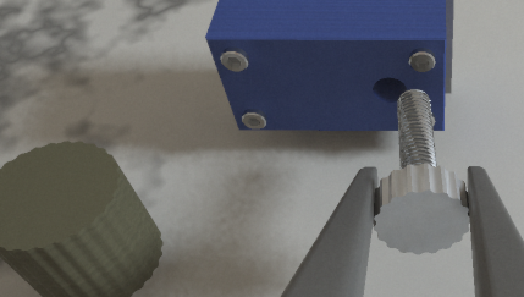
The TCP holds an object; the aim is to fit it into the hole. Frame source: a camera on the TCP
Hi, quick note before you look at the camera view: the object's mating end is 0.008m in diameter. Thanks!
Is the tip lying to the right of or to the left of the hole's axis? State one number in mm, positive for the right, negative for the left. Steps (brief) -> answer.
Tip at (413, 101), hole at (389, 90)
Gap along the axis ≈ 4.5 mm
Pushed straight in, it lands at (414, 88)
Its miss has a component of 24.2 px to the right
Scale that way ≈ 4.11 px/mm
Offset = 24.2 / 4.11 = 5.9 mm
Final answer: 5.9

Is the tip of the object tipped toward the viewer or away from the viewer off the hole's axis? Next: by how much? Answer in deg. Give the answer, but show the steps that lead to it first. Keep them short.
If it were straight, the object would be seen about 45° from end-on
It's seen about 38° from end-on
Its back end leans 45 - 38 = 7° toward the viewer, so its tip points away from the viewer
Final answer: away, 7°

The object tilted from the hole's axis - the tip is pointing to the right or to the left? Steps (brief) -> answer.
Tip at (413, 101)
30 mm back along its center line: (420, 192)
If it were straight, that would be at (410, 203)
The difference has a component of 8.8 px to the right
At about 4.84 px/mm, that's 8.8 / 4.84 = 1.8 mm
Its back end leans asin(1.8 / 30) = 3° that way, so its tip points to the left
Final answer: left

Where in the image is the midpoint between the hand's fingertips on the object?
(422, 175)

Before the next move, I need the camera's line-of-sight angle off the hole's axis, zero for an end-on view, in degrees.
44°
